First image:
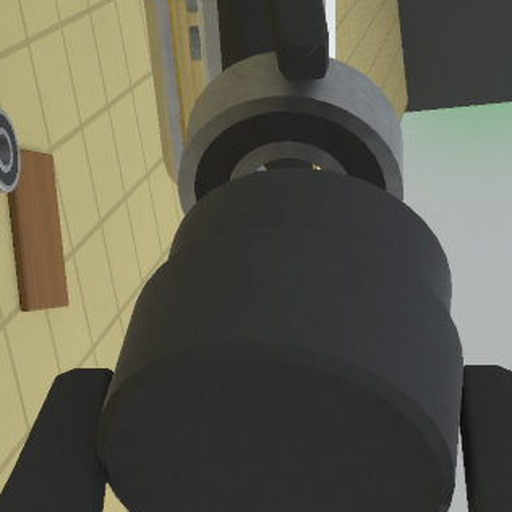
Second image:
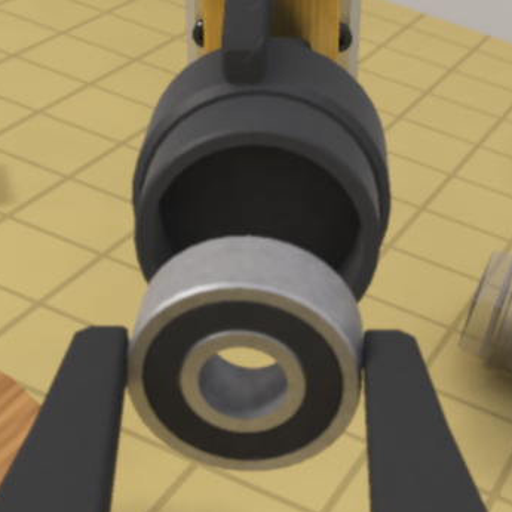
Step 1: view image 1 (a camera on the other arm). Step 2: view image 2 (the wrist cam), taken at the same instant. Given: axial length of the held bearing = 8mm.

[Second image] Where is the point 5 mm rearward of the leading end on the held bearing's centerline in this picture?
(245, 363)
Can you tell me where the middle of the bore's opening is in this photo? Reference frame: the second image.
(257, 244)
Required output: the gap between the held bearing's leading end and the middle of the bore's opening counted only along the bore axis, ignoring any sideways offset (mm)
12.2
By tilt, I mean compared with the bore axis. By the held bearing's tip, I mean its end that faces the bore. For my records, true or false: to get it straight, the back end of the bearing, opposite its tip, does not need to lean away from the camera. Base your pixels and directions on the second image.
True
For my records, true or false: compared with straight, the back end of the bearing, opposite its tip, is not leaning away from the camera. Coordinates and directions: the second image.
False
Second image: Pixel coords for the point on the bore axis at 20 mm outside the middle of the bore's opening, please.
(246, 343)
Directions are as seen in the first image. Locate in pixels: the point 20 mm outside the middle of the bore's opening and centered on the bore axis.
(335, 148)
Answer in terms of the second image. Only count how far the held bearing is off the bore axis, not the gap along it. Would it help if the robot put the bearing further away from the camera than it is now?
No
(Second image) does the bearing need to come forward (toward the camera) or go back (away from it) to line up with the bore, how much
forward, 3.5 mm
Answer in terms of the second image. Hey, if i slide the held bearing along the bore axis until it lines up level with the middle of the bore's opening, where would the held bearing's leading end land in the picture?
(256, 274)
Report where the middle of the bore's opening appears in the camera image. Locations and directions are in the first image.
(310, 279)
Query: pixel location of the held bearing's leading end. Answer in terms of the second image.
(250, 333)
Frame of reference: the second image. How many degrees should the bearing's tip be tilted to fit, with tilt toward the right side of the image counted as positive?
-2°
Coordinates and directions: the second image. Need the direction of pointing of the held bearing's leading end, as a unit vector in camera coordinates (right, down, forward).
[0.04, -0.59, 0.80]
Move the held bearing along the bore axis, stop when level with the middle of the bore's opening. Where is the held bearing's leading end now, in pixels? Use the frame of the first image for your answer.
(272, 277)
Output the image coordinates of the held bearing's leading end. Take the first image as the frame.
(290, 193)
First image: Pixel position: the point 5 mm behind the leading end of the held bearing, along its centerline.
(293, 164)
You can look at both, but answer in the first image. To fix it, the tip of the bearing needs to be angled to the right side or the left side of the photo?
It needs to be angled to the left side.
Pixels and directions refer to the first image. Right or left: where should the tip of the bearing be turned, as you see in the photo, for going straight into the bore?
left
